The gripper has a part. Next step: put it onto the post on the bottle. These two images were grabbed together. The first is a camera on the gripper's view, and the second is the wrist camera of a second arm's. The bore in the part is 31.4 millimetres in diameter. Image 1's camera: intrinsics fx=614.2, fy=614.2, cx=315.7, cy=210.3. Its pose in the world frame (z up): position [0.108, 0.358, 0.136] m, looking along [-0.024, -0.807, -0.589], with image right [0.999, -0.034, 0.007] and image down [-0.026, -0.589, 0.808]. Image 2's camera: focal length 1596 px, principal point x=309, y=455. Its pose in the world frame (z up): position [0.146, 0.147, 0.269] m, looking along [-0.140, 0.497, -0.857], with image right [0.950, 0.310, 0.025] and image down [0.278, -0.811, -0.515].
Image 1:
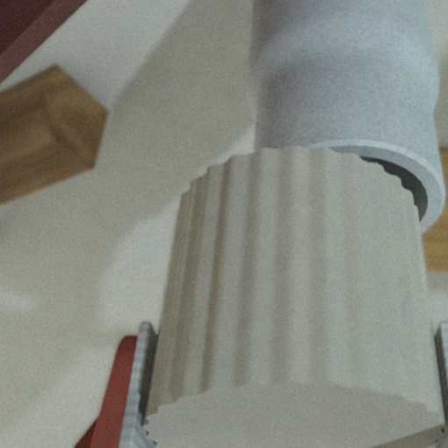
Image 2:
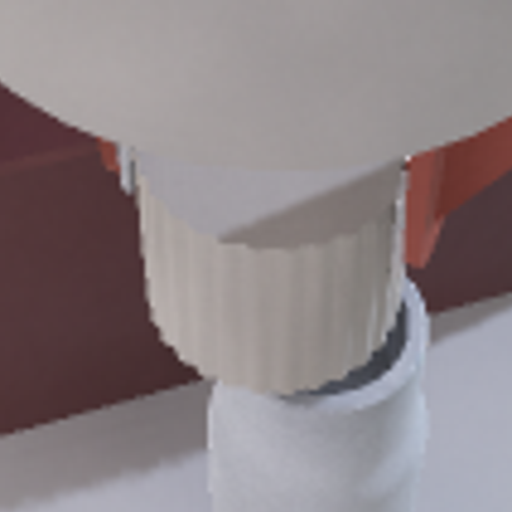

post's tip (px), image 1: x=347, y=208
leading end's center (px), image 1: x=298, y=225
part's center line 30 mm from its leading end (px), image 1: x=295, y=422
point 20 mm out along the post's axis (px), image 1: x=352, y=324
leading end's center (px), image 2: x=274, y=287
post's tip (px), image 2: x=322, y=321
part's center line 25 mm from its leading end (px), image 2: x=275, y=172
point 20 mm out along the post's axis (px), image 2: x=327, y=234
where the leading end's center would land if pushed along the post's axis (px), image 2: x=274, y=303
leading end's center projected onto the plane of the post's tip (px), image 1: x=298, y=206

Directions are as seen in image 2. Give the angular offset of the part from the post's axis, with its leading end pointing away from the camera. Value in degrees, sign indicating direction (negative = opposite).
0

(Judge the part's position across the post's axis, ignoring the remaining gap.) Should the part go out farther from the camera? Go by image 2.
No

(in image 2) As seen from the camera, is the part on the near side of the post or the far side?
far
